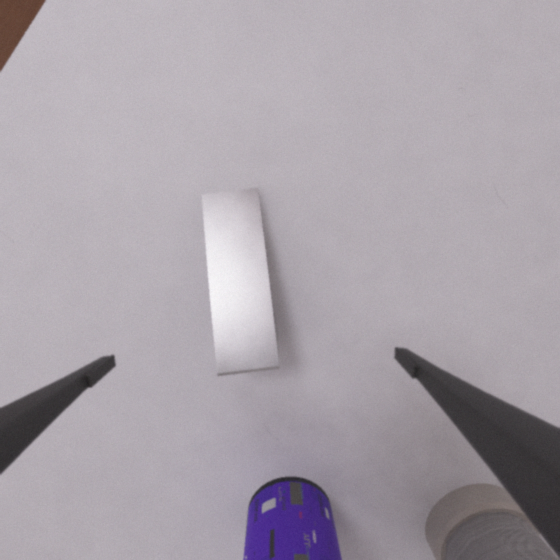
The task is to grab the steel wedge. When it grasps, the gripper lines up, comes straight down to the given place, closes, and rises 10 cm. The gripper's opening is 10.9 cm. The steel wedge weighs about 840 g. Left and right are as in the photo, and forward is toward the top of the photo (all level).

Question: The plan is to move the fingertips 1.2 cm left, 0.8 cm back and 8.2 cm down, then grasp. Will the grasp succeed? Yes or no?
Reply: Yes
